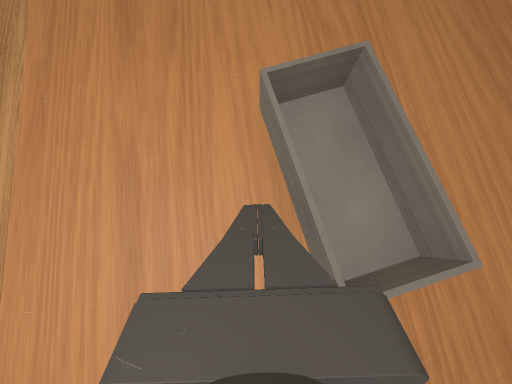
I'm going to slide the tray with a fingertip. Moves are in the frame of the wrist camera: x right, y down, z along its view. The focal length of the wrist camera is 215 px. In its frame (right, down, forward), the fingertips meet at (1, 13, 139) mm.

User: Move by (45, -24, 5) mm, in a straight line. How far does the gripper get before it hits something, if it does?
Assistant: About 21 mm

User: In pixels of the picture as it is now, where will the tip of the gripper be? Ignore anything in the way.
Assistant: (324, 175)

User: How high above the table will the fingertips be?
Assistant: 32 mm
